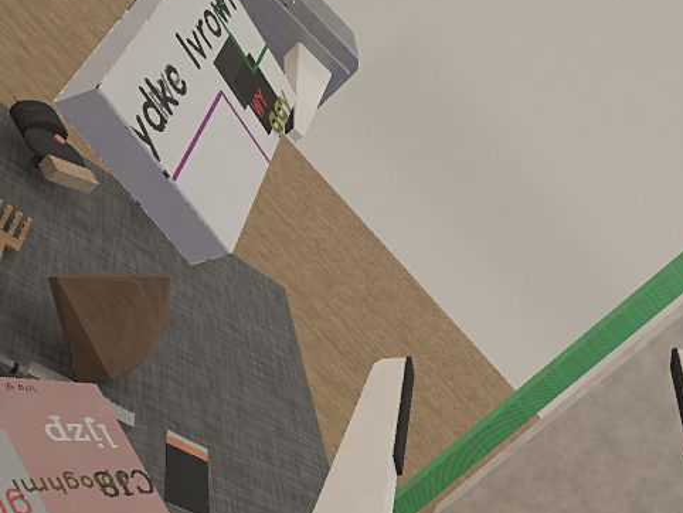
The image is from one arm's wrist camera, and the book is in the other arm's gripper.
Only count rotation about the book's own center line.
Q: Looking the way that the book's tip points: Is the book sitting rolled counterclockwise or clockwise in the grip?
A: Counterclockwise
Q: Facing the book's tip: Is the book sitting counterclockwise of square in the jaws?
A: No
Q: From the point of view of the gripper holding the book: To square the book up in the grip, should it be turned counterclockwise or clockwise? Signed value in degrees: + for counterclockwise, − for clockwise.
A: -18
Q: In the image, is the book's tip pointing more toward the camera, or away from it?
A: Toward
